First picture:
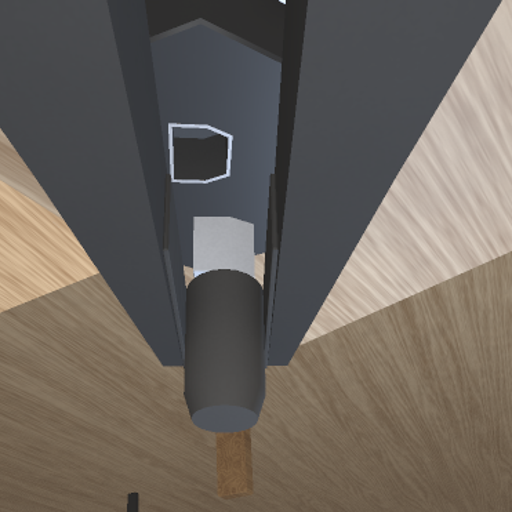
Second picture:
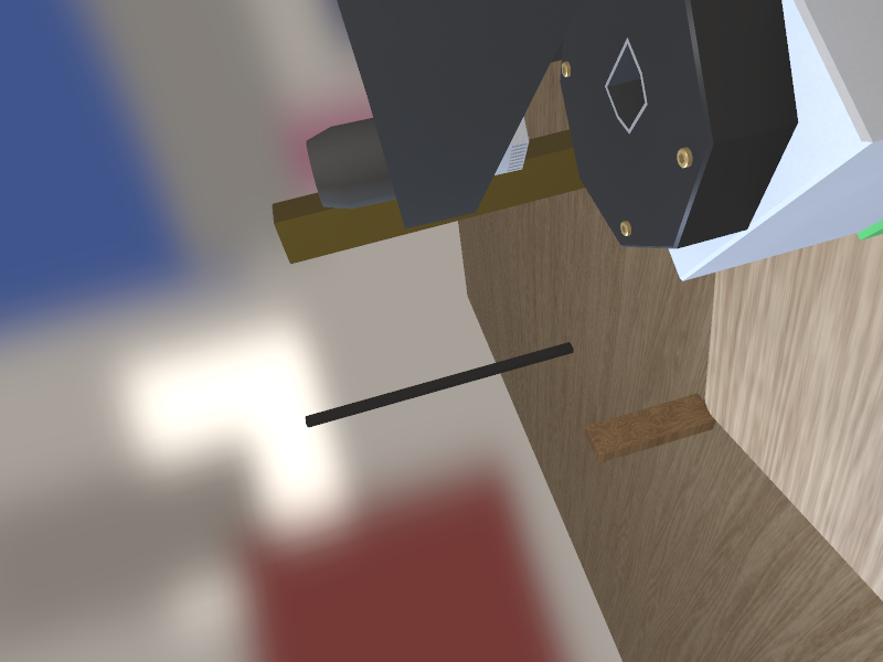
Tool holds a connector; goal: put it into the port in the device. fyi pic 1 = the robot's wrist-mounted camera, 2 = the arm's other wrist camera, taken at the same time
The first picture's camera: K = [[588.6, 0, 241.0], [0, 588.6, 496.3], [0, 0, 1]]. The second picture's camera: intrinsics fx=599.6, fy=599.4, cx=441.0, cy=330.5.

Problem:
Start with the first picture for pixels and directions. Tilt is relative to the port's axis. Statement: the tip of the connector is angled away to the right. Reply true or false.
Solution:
true

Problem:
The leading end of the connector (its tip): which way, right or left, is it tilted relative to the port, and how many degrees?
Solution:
Right, 2°

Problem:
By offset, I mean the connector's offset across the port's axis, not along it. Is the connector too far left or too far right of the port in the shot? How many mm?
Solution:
Right, 5.5 mm

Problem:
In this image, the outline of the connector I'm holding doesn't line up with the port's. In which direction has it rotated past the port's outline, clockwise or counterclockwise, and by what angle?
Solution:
Counterclockwise, 4°.

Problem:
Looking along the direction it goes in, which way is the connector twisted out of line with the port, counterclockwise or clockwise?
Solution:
It's twisted 4° counterclockwise out of line.

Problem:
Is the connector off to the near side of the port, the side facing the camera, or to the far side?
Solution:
near

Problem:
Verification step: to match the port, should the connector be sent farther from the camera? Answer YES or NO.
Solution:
YES
